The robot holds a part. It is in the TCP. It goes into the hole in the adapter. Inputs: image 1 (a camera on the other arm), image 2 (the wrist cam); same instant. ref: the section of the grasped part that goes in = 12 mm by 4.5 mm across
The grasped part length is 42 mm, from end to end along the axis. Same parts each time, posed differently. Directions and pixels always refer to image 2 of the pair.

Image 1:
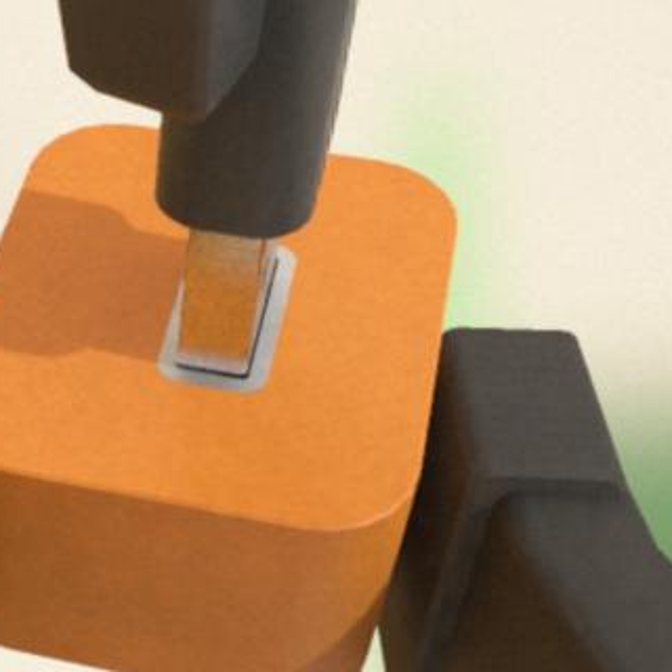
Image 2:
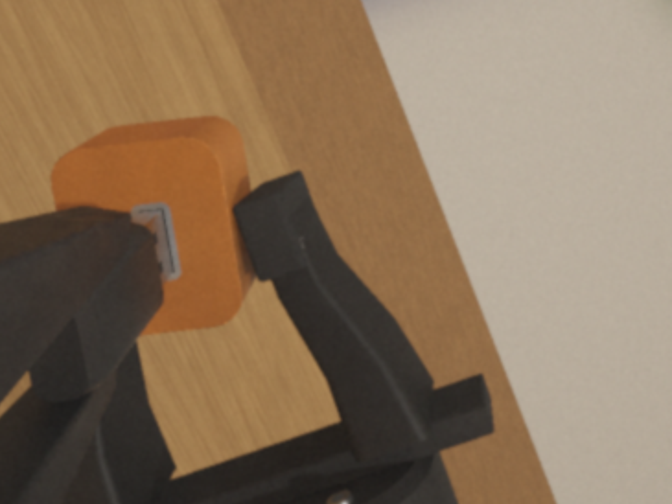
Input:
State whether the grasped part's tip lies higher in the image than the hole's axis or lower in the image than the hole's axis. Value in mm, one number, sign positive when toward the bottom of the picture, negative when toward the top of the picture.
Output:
0.0
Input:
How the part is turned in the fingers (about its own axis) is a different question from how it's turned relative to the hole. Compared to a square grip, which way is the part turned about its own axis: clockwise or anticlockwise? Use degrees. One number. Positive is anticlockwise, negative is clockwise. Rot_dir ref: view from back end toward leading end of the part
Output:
15.3
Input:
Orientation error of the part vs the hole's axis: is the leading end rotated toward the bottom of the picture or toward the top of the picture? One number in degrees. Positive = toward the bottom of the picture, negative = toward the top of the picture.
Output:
0.0

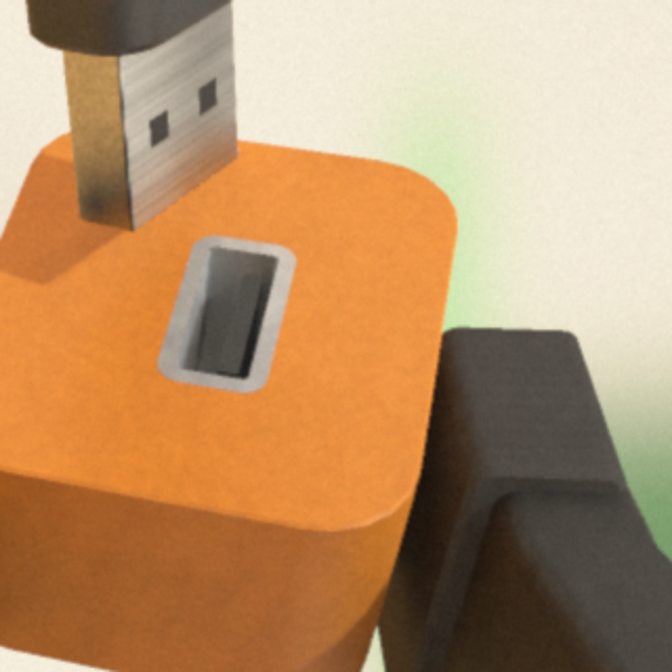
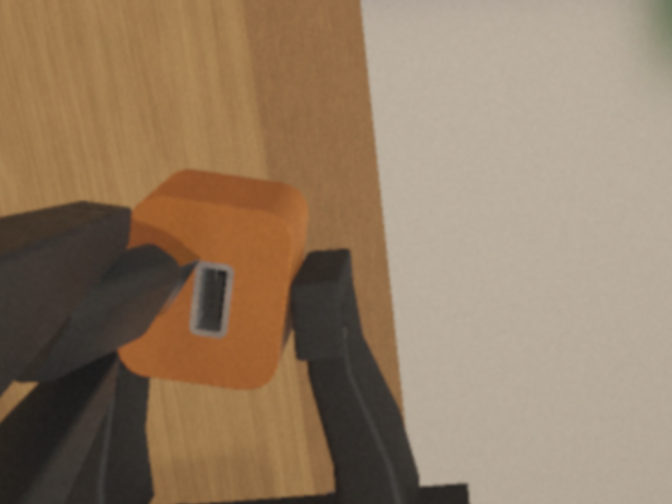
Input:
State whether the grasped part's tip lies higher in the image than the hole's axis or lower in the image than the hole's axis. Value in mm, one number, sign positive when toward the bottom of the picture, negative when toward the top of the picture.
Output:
-6.1
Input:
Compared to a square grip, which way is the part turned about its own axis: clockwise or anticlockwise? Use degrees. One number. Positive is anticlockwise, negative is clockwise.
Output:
-22.8
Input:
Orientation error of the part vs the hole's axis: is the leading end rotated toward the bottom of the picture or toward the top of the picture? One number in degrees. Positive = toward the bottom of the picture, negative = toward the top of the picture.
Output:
12.4

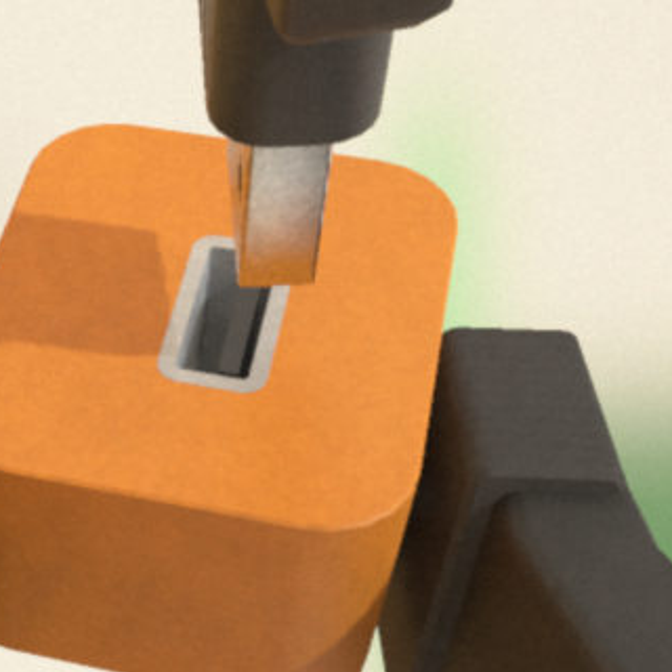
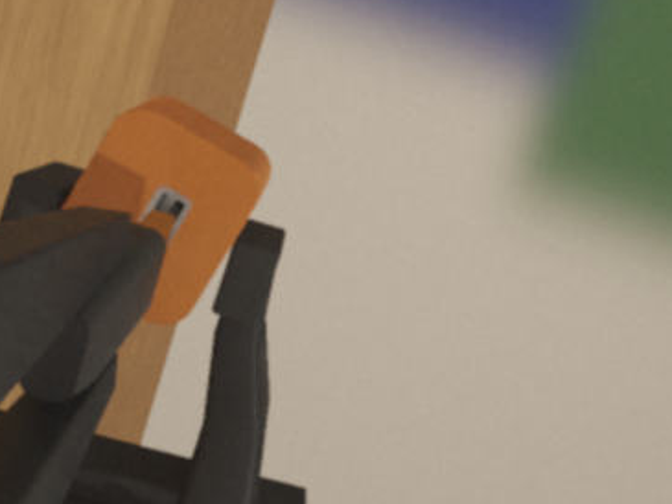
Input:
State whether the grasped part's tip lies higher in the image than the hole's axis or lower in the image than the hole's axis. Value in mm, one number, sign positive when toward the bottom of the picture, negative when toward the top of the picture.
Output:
1.0
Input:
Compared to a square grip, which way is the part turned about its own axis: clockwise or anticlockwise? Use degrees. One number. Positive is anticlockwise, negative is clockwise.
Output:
-9.1
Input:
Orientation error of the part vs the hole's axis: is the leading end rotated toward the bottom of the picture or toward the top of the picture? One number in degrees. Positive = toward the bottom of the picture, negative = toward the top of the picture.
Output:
-3.6

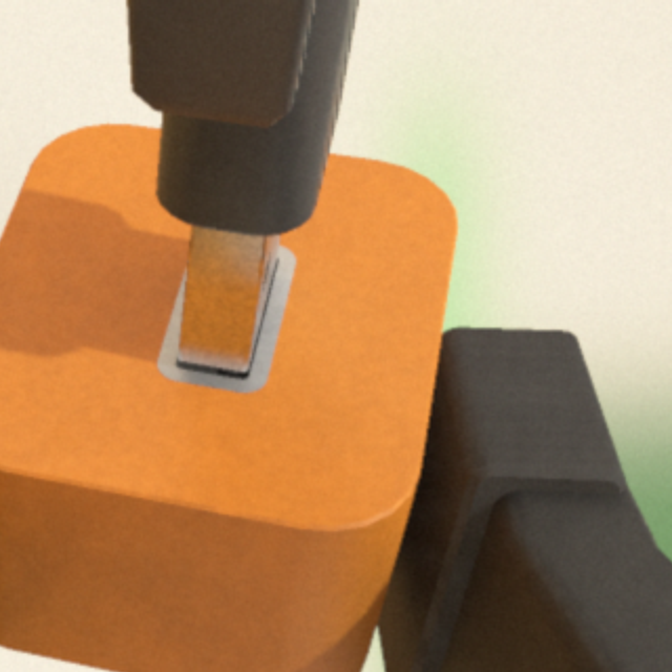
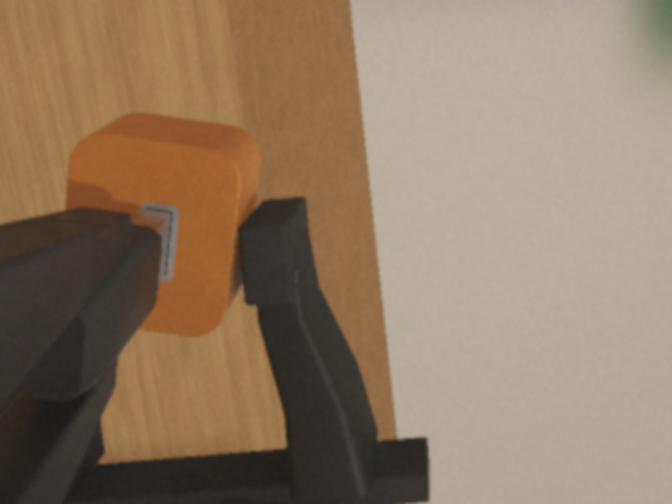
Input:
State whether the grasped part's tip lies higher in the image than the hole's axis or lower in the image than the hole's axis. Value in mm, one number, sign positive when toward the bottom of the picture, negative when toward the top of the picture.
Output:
0.0
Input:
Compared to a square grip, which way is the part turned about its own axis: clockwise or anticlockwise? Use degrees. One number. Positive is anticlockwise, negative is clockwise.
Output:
0.0
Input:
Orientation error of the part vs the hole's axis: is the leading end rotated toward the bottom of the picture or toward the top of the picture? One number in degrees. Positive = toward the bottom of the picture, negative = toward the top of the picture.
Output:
0.0
